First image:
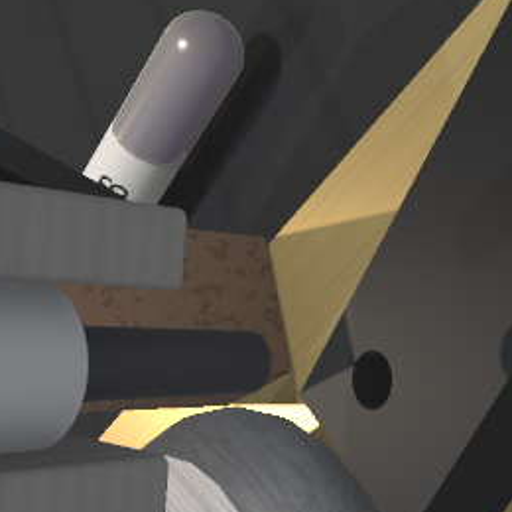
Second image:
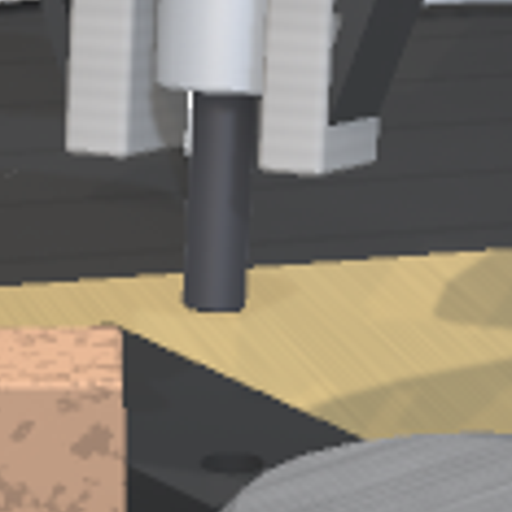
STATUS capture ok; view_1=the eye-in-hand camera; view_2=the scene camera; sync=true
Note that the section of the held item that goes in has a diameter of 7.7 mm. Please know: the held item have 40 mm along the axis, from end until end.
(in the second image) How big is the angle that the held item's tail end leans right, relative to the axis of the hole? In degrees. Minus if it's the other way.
3
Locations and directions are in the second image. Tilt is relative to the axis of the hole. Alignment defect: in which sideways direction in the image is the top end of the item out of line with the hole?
Right
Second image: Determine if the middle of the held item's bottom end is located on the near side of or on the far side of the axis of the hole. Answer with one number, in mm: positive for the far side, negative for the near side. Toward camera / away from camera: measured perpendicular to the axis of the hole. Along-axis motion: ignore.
1.4
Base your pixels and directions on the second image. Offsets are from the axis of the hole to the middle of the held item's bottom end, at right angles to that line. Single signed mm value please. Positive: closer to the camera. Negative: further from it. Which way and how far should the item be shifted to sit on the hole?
1.4
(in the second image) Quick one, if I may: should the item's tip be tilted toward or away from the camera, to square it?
Away
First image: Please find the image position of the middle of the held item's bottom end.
[251, 361]
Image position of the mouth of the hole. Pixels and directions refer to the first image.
[371, 380]
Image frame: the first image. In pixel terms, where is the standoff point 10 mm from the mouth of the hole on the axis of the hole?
[310, 381]
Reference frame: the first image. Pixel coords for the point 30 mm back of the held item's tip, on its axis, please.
[3, 364]
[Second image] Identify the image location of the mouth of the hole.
[232, 463]
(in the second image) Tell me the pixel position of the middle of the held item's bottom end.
[213, 308]
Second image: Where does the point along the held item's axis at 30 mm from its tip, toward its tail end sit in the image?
[226, 59]
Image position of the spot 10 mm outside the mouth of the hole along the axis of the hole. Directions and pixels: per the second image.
[232, 385]
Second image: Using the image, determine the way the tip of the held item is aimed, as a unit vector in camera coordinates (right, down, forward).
[-0.05, 0.98, 0.20]
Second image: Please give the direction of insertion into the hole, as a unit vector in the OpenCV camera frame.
[-0.01, 0.94, 0.35]
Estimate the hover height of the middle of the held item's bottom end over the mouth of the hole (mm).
19.2 mm
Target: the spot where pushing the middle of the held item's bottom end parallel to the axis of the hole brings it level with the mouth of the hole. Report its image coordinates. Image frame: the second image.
[213, 459]
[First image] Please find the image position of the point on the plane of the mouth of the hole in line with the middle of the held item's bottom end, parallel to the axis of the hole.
[375, 361]
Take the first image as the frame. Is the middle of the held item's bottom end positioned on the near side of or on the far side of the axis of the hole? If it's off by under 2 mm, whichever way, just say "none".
none
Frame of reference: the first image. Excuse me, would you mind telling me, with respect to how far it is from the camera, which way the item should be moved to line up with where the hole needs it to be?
Farther from the camera
